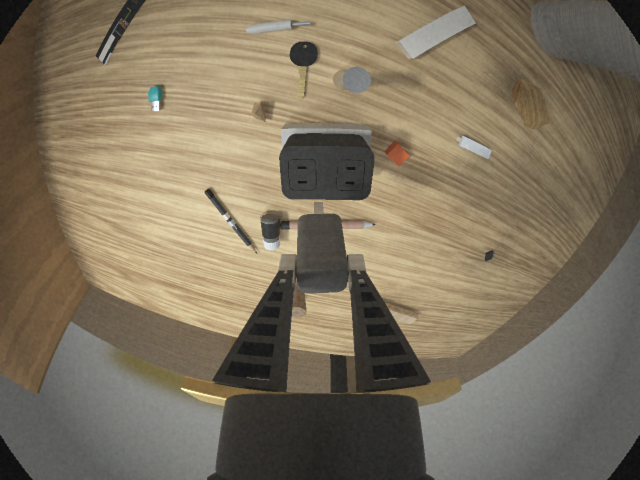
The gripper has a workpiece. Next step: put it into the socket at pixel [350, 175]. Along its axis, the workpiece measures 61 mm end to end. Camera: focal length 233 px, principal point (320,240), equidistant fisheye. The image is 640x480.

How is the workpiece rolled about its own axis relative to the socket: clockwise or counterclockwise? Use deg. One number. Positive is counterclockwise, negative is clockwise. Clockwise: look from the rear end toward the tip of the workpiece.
1
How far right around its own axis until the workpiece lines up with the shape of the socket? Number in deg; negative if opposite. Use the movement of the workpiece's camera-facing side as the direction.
1
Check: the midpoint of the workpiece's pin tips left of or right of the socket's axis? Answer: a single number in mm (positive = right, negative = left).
-27
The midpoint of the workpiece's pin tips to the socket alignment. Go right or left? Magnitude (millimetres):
Right, 27 mm
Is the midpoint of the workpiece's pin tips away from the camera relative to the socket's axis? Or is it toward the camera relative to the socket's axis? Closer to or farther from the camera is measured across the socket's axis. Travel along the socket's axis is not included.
Away
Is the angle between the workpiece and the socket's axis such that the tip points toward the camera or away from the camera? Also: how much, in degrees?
Toward, 9 deg
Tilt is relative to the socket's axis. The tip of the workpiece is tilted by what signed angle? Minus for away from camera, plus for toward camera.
+9°
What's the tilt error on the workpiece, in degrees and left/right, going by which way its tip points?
2° left
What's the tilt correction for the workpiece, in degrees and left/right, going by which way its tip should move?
2° right
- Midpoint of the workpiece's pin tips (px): (318,209)
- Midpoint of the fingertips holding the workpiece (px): (322,258)
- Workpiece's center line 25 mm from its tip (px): (319,234)
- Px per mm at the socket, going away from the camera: 1.1
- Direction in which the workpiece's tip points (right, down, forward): [-0.04, -0.74, 0.67]
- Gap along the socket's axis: 29 mm
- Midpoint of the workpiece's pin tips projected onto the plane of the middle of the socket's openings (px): (318,190)
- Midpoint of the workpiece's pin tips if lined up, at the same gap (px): (355,192)
